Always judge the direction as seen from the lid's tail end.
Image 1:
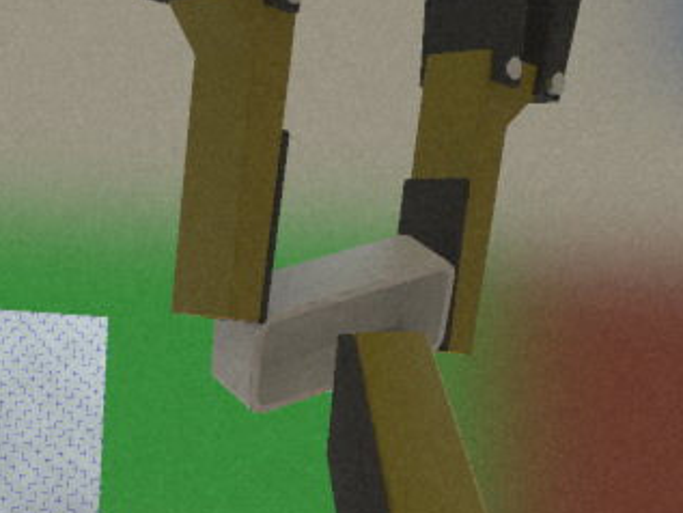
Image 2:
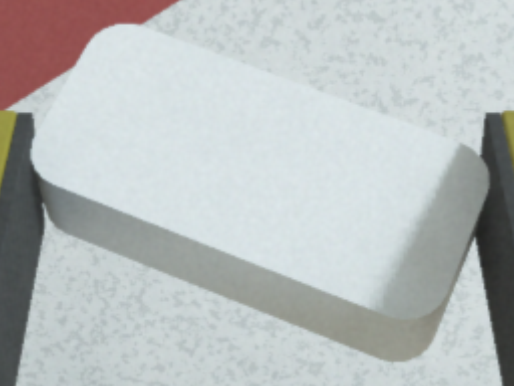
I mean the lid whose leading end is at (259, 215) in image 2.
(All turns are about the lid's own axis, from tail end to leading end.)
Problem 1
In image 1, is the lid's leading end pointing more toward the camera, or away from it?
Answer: toward
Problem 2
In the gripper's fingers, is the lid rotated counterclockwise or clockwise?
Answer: clockwise
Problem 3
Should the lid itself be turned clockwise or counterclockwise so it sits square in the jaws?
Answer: counterclockwise
